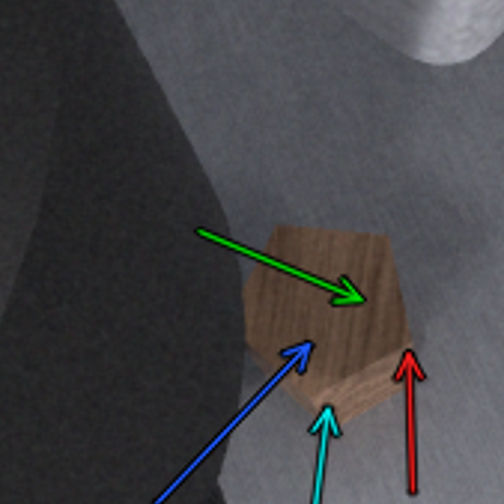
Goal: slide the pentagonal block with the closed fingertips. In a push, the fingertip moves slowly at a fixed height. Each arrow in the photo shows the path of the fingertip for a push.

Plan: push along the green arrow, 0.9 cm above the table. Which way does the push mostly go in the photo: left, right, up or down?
right

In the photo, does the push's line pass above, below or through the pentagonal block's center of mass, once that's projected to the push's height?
Above it

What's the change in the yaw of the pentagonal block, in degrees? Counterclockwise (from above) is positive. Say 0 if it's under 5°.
-31
